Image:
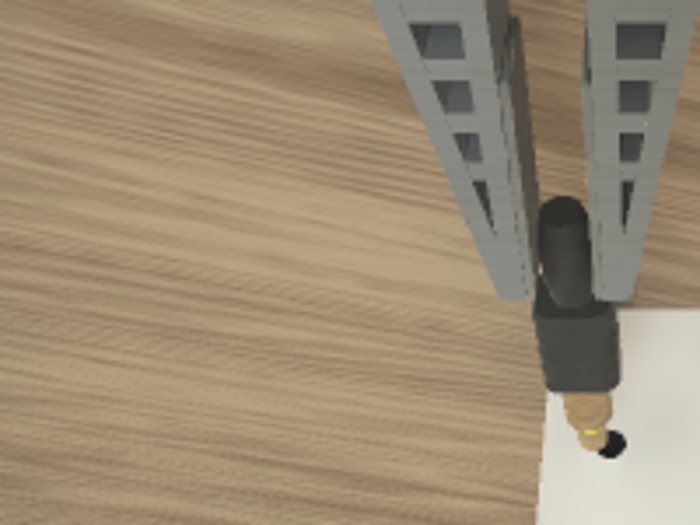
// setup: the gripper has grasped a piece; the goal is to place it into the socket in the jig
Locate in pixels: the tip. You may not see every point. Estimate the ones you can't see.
(593, 439)

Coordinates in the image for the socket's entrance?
(610, 444)

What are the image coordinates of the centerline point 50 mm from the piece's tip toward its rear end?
(568, 259)

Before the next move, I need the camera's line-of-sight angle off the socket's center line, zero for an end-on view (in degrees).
33 degrees

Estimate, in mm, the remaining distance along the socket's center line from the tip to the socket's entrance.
1.8 mm

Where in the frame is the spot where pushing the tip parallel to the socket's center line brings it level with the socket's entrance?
(593, 444)

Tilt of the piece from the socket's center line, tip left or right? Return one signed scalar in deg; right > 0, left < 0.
0

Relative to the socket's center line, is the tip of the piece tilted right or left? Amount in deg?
0 degrees

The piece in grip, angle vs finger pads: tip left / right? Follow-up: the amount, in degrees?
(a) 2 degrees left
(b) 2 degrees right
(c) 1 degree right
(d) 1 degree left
b

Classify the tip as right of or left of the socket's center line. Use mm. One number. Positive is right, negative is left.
-3.1

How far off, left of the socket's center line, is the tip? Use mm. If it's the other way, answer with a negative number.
3.1
